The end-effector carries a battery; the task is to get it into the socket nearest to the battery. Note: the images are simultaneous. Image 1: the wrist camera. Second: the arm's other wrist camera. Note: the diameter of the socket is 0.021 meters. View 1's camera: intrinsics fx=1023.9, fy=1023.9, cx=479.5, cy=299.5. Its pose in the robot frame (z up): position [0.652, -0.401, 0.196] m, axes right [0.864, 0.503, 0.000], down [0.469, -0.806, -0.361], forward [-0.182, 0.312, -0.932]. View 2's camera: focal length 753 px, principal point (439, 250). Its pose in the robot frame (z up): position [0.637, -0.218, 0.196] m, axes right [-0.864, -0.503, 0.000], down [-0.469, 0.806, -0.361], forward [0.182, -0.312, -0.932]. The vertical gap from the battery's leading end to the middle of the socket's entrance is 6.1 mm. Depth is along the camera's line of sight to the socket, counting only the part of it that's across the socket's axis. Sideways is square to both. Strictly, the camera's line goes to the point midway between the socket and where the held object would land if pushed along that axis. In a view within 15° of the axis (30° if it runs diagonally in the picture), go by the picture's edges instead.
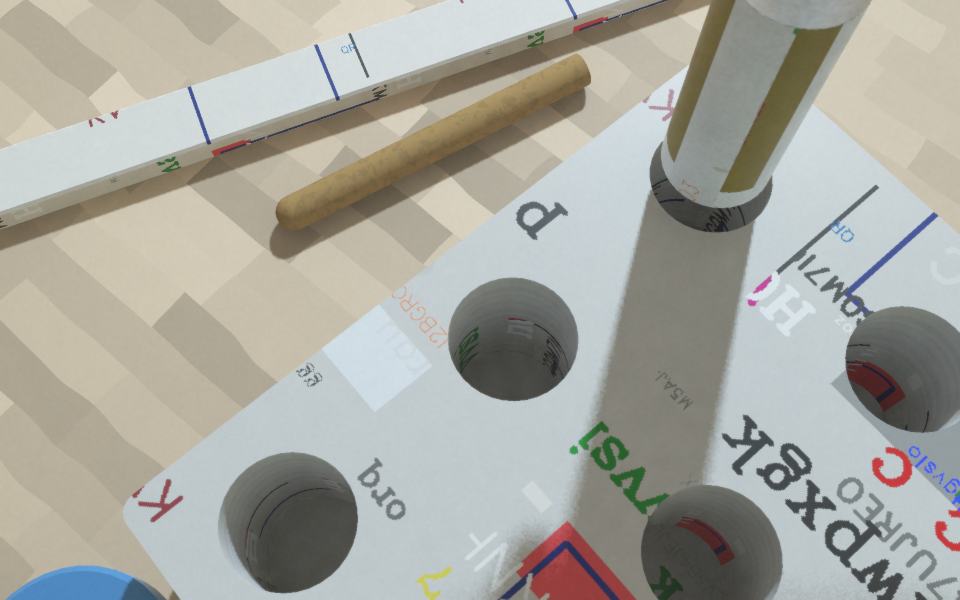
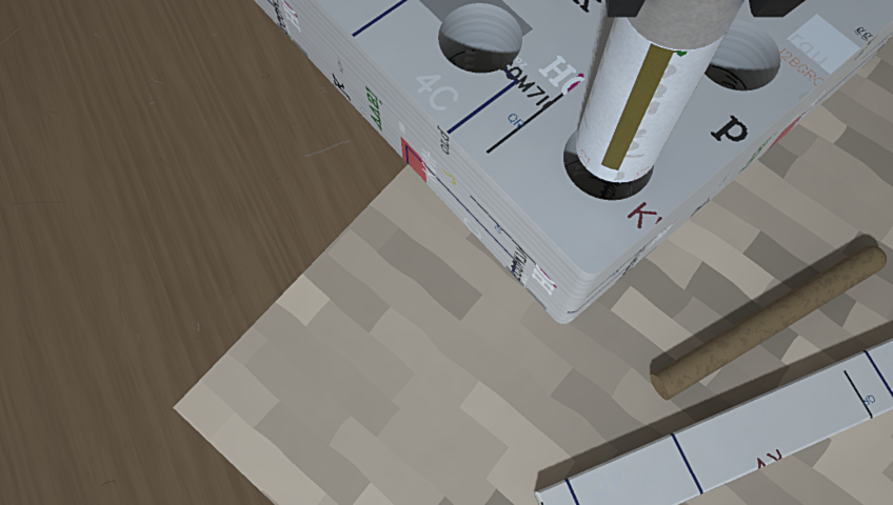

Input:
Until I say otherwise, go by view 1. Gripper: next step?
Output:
It's lined up and straight, so slide it straight in.
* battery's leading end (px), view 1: (716, 159)
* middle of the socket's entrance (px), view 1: (711, 176)
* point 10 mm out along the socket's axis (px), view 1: (724, 147)
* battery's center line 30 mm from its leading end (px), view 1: (764, 52)
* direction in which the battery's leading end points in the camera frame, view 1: [-0.01, 0.36, 0.93]
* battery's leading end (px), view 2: (616, 146)
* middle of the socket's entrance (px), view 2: (608, 159)
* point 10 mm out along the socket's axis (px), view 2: (618, 137)
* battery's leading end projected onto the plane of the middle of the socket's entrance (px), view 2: (610, 159)
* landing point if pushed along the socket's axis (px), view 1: (708, 176)
